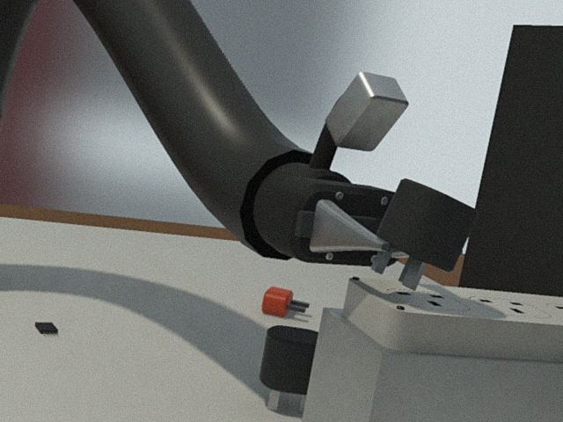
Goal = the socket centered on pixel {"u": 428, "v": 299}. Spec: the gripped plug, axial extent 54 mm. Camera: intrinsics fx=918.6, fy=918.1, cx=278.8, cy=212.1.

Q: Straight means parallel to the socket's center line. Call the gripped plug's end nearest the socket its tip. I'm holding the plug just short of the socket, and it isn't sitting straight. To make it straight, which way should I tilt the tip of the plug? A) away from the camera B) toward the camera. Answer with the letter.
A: A
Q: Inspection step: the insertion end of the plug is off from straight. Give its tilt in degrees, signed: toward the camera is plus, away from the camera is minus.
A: 8.7°
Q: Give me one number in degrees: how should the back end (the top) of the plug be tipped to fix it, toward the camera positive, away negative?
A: +8.7°
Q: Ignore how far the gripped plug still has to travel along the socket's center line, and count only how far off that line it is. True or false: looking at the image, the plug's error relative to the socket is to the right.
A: False
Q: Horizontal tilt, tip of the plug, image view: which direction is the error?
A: Left
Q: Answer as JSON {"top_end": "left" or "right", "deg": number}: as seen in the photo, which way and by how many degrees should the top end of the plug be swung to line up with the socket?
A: {"top_end": "left", "deg": 13.0}
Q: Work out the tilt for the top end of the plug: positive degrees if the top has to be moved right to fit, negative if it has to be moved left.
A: -13.0°
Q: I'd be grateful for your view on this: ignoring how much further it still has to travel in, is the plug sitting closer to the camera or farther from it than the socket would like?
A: closer
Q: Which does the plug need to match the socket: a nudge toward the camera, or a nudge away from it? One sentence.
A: It needs a nudge away from the camera.
